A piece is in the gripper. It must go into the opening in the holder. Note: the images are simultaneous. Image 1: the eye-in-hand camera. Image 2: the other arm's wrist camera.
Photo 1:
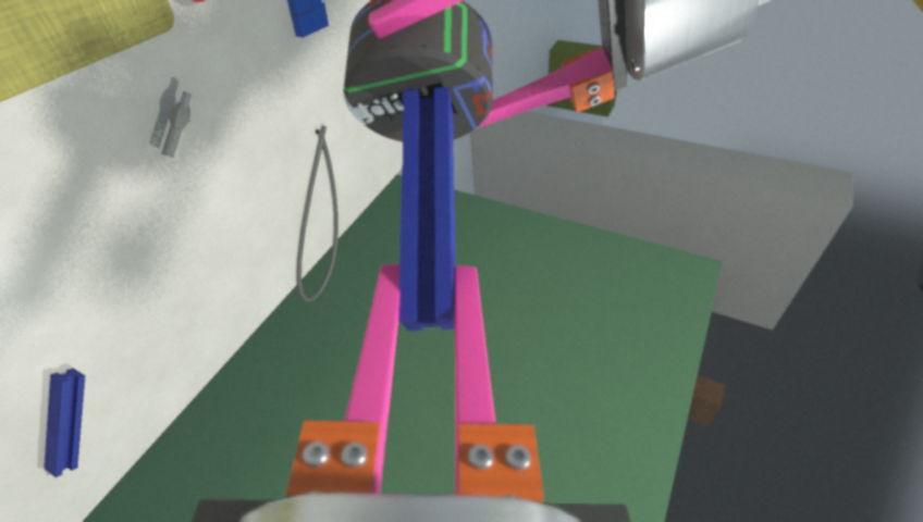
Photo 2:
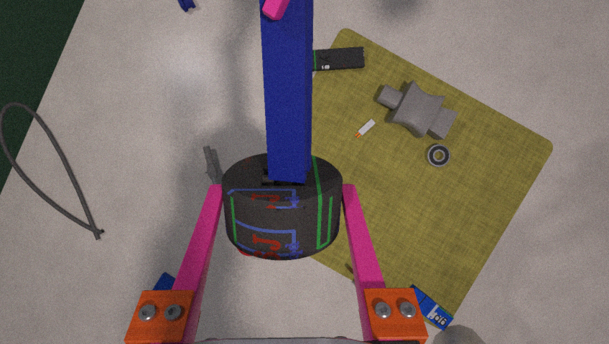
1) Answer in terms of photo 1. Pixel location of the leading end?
(429, 103)

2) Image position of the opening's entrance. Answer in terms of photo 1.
(426, 103)

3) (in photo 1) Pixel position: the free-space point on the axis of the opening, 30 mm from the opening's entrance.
(423, 173)

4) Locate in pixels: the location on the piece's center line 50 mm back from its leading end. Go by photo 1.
(428, 228)

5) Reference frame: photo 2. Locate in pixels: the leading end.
(290, 173)

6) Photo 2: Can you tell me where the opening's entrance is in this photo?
(282, 176)

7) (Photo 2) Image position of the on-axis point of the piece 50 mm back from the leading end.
(288, 57)

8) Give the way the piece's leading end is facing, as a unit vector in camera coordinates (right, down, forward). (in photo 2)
[0.00, 0.90, 0.44]

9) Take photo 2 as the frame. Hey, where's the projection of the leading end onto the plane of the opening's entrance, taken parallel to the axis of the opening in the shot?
(290, 178)

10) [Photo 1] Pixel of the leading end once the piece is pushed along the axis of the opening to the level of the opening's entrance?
(429, 96)

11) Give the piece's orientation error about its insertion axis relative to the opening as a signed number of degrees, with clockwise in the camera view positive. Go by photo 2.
13°

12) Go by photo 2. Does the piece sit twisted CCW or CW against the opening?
It sits twisted 13° CW.

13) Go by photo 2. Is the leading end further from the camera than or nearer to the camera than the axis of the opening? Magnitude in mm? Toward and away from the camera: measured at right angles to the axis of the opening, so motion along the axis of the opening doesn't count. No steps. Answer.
nearer, 2.7 mm

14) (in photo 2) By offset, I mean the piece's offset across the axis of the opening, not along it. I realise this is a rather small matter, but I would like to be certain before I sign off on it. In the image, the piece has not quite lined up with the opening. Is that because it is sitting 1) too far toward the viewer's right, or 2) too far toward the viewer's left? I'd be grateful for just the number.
1

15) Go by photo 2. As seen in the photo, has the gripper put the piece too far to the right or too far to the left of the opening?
It has put it too far to the right.

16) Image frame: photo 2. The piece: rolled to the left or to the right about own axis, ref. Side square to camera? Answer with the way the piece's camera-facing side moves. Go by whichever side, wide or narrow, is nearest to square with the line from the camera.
left

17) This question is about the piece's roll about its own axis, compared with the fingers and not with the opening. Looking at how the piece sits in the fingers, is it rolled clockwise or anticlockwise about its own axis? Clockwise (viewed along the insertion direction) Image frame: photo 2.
anticlockwise

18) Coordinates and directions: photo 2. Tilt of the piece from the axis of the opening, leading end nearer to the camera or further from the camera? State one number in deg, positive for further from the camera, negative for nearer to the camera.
2

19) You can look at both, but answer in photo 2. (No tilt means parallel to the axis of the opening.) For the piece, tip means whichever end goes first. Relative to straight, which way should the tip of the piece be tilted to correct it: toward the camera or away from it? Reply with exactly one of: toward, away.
toward

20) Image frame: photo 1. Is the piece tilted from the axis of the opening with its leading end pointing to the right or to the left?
left

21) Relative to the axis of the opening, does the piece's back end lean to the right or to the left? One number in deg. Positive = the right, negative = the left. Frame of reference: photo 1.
2
